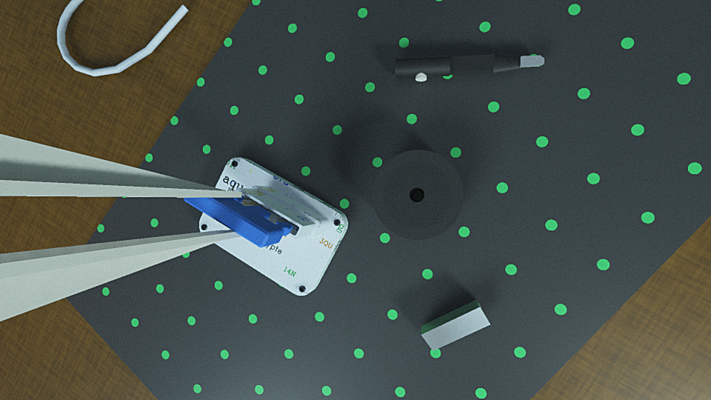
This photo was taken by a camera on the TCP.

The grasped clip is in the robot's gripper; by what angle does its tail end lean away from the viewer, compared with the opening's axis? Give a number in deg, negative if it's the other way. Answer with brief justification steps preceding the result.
If it were straight, the grasped clip would be seen about 27° from end-on
It's seen about 27° from end-on
Its tail end leans 27 - 27 = 0°
So: 0
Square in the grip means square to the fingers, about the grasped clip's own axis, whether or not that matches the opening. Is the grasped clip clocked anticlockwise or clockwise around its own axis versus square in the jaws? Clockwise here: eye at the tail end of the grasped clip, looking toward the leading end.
clockwise
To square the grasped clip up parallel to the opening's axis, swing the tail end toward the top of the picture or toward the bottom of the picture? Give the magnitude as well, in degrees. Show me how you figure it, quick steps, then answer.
Leading end at [263, 212]
30 mm back along its center line: [229, 215]
If it were straight, that would be at [229, 215]
The difference has a component of 0.1 px toward the bottom of the picture
At about 2.45 px/mm, that's 0.1 / 2.45 = 0.0 mm
Its tail end leans asin(0.0 / 30) = 0° that way
So: 0°
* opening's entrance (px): [266, 213]
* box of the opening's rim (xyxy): [233, 190, 300, 236]
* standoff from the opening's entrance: 2.1 mm
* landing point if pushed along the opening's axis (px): [265, 212]
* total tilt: 0°
